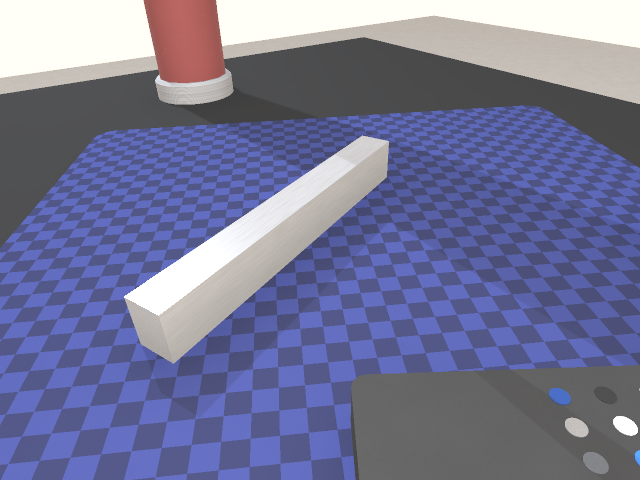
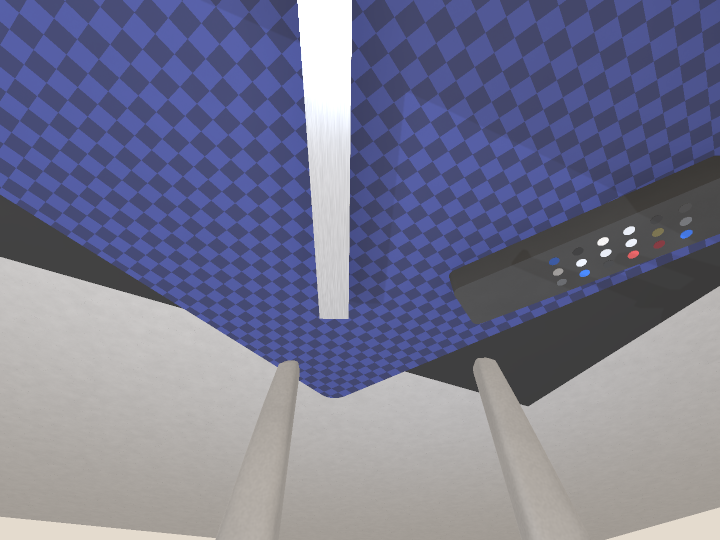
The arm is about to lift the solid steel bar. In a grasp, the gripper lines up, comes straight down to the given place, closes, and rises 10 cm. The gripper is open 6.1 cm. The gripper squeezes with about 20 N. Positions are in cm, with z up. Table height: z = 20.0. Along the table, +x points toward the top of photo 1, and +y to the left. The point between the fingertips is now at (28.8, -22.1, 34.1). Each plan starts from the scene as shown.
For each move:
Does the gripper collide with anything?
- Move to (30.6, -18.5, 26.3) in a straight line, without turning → No
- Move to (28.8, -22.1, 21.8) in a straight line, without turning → Yes
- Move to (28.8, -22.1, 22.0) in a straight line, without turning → Yes
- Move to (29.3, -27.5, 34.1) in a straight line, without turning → No
